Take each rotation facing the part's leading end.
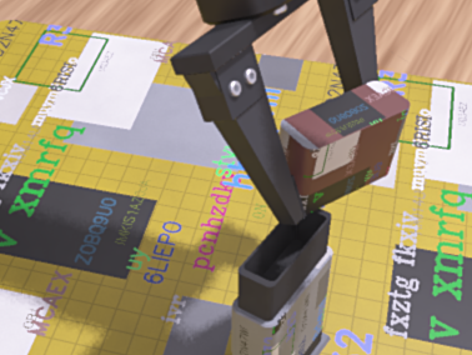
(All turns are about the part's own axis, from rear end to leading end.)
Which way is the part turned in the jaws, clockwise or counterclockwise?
Counterclockwise
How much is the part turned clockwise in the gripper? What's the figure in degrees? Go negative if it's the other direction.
-18
